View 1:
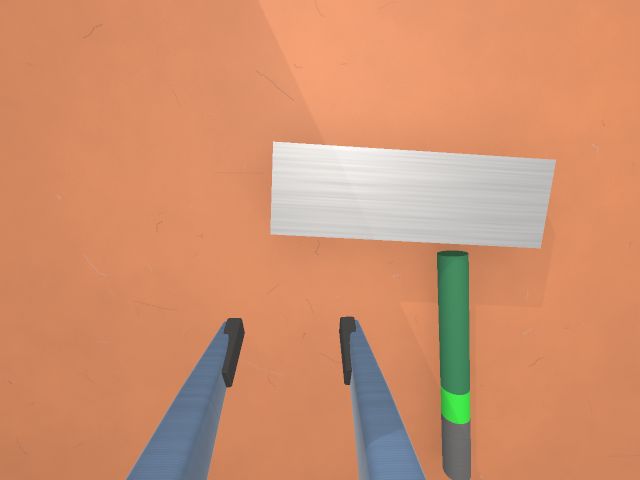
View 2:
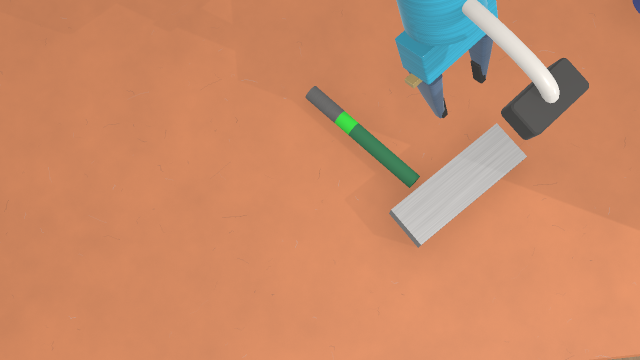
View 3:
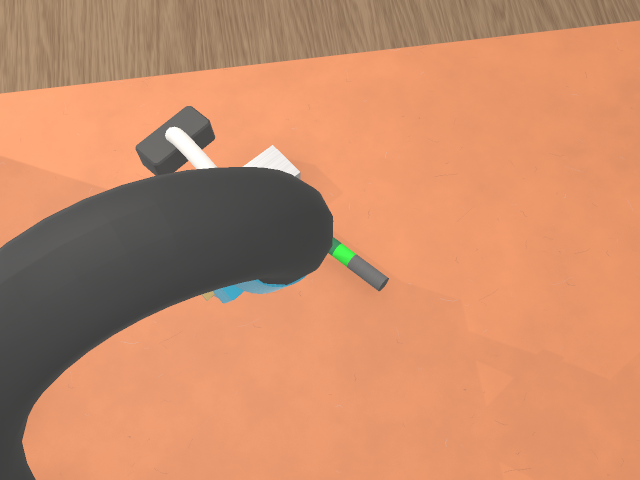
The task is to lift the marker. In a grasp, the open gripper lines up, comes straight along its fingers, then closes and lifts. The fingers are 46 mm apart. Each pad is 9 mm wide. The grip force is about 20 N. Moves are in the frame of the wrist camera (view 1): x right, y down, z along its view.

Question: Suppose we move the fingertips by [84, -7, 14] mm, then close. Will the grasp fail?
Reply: Yes

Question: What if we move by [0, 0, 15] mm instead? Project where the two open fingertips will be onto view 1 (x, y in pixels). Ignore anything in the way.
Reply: [251, 316] and [337, 315]

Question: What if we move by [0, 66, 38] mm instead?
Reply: [260, 412] and [335, 411]
